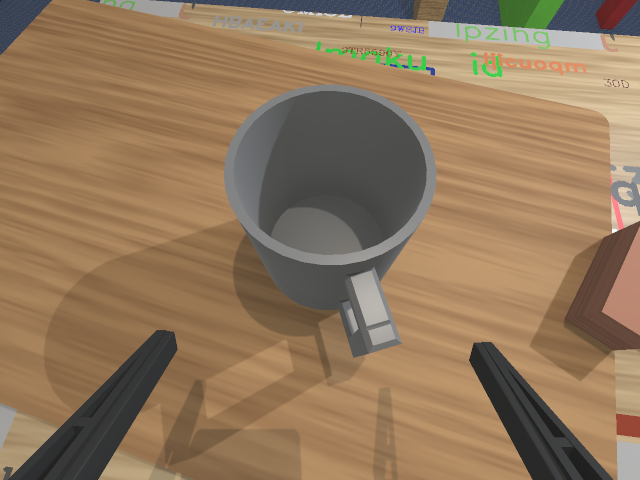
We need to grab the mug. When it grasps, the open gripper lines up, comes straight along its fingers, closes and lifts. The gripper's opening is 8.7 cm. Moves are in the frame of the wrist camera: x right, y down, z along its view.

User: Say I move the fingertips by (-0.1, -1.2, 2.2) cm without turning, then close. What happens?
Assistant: It's held firmly, and lifts cleanly.

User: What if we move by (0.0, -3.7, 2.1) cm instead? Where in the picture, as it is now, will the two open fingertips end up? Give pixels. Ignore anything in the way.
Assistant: (202, 218) and (442, 226)

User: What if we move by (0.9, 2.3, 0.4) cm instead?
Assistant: (210, 409) and (494, 421)

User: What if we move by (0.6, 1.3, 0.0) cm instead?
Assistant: (197, 382) and (491, 394)

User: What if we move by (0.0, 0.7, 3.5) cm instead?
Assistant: (215, 330) and (429, 338)

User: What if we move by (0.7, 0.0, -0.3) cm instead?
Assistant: (196, 343) and (501, 354)

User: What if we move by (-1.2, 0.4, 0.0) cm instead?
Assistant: (138, 353) and (431, 364)

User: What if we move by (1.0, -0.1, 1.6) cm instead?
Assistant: (225, 323) and (478, 332)
